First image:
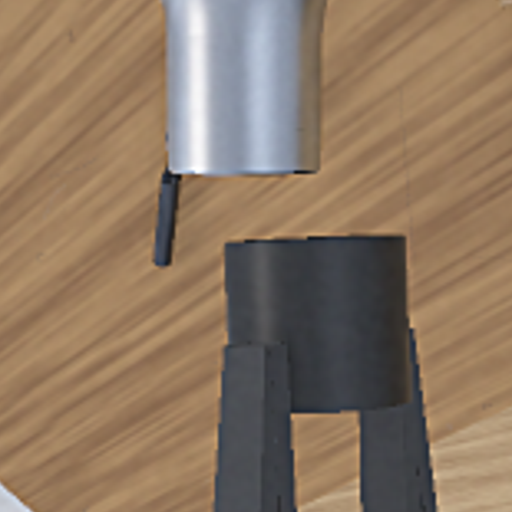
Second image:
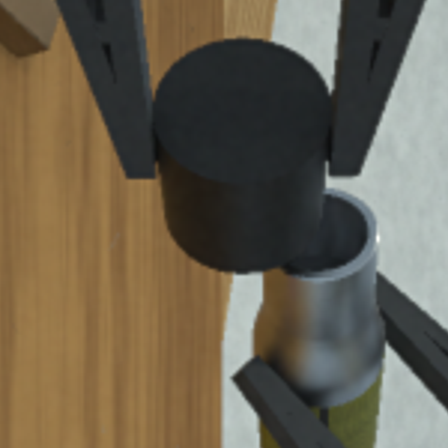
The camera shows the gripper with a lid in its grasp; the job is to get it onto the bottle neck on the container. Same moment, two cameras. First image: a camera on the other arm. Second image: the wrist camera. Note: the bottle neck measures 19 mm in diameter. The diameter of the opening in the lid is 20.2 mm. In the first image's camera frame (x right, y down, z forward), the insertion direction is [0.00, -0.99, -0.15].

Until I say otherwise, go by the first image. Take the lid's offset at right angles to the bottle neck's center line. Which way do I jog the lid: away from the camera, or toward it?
toward
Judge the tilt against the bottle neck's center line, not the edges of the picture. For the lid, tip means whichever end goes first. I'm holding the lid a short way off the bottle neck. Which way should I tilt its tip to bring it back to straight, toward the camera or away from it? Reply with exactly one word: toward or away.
toward
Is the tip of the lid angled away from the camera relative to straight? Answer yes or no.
yes
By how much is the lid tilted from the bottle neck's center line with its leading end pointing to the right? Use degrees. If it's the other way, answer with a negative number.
-2.6
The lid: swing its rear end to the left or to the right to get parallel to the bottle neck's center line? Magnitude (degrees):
2.6° left
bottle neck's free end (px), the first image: [244, 172]
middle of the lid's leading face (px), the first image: [314, 238]
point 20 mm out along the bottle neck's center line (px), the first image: [244, 330]
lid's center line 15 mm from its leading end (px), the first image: [318, 351]
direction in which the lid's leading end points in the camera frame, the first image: [-0.04, -1.00, -0.05]
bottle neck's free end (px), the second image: [319, 231]
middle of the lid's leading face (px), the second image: [243, 207]
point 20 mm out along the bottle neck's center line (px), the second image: [320, 139]
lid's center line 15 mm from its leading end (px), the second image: [242, 142]
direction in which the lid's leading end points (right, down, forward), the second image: [0.01, 0.37, 0.93]
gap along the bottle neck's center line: 9 mm
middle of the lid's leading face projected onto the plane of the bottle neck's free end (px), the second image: [246, 245]
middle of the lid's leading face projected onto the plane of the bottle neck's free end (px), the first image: [314, 171]
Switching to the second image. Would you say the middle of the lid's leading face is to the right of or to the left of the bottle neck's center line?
left
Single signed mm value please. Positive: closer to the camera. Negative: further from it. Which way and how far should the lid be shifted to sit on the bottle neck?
-2
